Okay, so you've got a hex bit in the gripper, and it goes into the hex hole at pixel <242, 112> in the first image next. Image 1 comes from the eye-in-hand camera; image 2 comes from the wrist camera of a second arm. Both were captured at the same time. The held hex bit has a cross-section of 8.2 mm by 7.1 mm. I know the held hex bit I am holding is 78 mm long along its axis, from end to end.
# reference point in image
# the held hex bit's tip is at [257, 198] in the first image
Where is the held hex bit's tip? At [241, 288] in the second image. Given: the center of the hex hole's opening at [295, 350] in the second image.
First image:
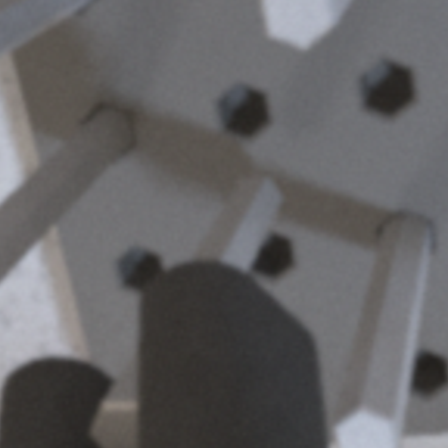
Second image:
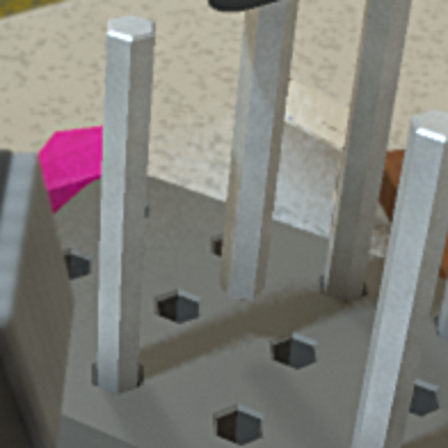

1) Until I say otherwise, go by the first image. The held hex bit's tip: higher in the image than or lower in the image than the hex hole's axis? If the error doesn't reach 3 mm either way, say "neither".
Lower

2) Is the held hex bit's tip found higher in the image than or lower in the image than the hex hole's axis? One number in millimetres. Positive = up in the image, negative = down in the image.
-10.0

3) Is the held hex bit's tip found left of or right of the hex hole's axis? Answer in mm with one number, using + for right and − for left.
4.7

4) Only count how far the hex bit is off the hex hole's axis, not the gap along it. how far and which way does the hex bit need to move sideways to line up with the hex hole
4.7 mm left
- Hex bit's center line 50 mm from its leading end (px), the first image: [186, 327]
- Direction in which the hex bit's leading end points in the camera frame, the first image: [0.24, -0.47, 0.85]
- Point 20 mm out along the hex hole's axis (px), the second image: [307, 262]
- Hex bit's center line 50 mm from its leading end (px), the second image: [268, 37]
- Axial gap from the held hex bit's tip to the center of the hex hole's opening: 11.4 mm
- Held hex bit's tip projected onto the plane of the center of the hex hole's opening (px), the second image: [236, 337]
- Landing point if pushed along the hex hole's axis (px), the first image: [269, 176]
